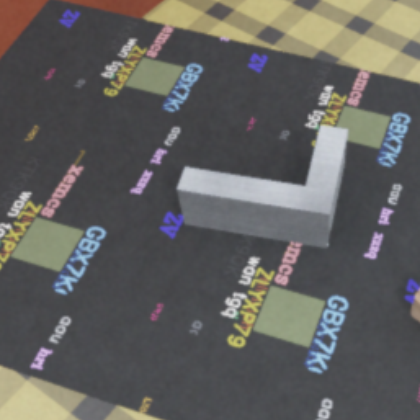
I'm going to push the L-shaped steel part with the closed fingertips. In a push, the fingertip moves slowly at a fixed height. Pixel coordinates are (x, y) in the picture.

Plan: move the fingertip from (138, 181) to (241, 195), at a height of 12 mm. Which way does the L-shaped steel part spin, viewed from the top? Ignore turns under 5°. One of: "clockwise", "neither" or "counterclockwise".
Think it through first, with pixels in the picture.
In the picture, it goes mostly right.
The center of mass is at (282, 196). Projected to the push's height, it's at (282, 202).
The push's line passes through the center of mass.
Pushing right, through the center of mass, slides it with almost no turn.
Answer: neither
